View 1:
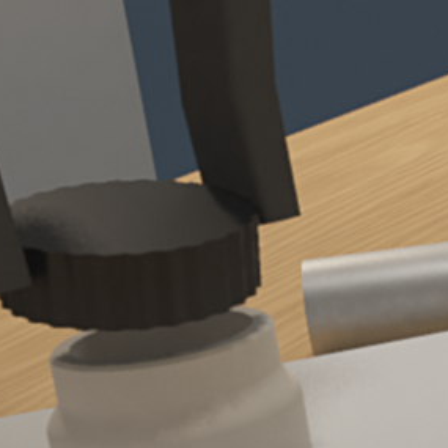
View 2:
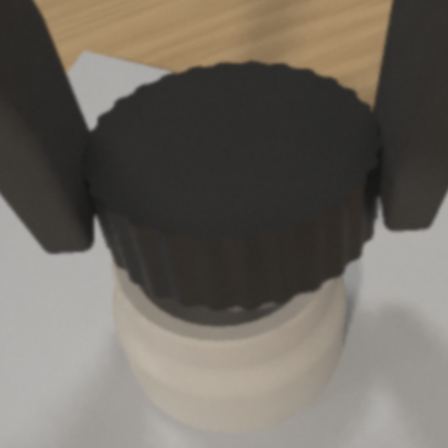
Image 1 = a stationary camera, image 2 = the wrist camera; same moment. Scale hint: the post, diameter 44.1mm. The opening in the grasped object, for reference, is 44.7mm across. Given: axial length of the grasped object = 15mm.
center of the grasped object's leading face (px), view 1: x=132, y=287
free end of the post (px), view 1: x=161, y=334
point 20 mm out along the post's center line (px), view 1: x=143, y=236
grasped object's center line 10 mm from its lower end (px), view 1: x=127, y=238
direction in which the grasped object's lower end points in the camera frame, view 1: [-0.03, 0.93, 0.38]
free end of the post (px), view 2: x=223, y=249
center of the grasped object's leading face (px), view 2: x=241, y=210
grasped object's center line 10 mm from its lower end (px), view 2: x=234, y=163
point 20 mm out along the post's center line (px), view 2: x=212, y=173
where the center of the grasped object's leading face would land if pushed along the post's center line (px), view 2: x=245, y=248
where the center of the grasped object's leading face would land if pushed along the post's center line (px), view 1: x=142, y=339
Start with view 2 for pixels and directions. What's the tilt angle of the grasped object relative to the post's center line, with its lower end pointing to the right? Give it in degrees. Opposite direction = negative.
1.5
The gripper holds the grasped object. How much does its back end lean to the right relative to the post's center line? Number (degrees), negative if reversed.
-1.5
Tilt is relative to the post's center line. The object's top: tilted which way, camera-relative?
Away from the camera.
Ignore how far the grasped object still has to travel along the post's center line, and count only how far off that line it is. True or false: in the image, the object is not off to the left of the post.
True
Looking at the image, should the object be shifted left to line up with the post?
Yes
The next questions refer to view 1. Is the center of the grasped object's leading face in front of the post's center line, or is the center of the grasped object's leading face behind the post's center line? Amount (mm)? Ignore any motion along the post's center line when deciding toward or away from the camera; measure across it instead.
1.7 mm in front
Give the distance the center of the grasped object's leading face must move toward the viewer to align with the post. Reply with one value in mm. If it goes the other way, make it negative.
-1.7
